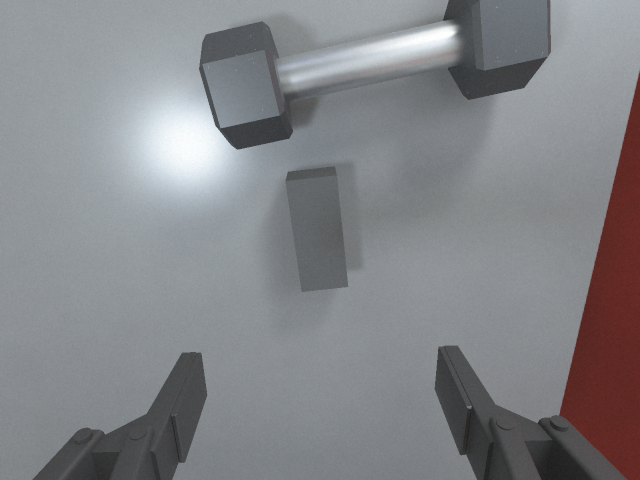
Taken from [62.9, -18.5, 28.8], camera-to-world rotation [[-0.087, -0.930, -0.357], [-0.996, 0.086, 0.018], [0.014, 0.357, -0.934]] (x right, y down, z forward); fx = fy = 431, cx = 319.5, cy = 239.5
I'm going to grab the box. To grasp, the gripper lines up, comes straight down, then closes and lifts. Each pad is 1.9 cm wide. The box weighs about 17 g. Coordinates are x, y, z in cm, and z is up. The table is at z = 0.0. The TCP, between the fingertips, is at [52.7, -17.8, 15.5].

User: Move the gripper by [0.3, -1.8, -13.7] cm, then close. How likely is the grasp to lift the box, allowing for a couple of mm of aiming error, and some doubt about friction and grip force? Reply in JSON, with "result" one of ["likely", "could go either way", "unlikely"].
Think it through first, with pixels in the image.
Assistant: Open fingertips: [279, 234] and [408, 231]
Their height above the table: 1.8 cm
Way in: clear.
The fingers overlap it by 1.0 cm from their tips.
Width at the pads: 3.1 cm
Once gripped, the pads press on it head-on.
Weight: about 17 g
Center of mass: [318, 229], 0.2 cm horizontally from the middle of where it's gripped
The pads can hold that.
Answer: {"result": "likely"}

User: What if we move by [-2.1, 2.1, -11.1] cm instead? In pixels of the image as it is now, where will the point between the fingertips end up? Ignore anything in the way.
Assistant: [286, 288]

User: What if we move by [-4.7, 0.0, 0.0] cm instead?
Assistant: [330, 464]
